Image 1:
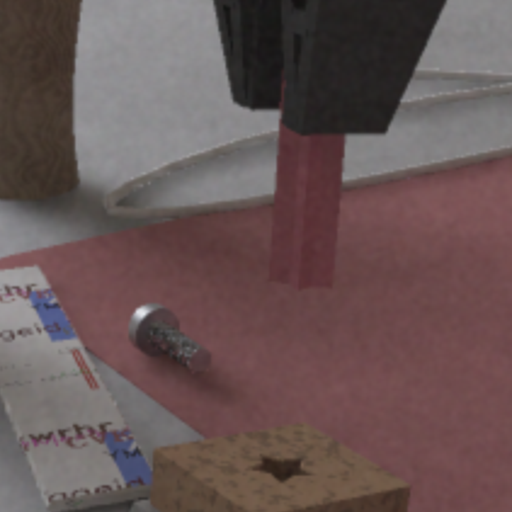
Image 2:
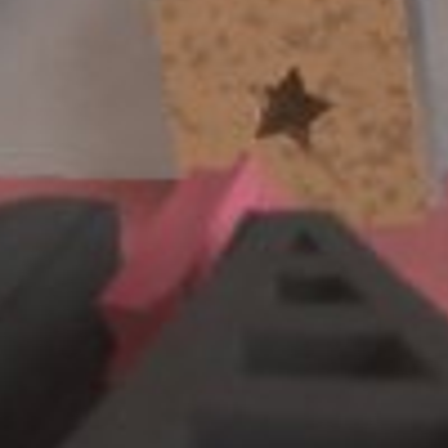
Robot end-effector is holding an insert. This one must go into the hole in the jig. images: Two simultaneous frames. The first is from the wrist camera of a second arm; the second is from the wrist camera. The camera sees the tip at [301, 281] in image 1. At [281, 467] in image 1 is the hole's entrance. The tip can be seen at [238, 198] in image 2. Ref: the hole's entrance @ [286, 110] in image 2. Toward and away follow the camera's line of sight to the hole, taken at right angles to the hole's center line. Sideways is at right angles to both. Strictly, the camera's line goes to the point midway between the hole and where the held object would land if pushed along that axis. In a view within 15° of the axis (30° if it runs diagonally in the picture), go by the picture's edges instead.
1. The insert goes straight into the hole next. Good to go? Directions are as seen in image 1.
No. Twist the insert 6.6° counterclockwise, as seen from its rear end. Then push it straight in.
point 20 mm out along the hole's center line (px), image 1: [292, 360]
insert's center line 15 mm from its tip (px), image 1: [308, 192]
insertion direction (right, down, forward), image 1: [-0.12, 0.88, 0.46]
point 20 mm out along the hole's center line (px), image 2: [260, 156]
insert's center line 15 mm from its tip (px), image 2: [210, 252]
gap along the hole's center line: 33.8 mm
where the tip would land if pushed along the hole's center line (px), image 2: [286, 111]
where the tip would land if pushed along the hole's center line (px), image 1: [282, 467]
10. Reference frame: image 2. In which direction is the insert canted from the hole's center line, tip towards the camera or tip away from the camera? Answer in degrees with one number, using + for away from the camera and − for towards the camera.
1.4
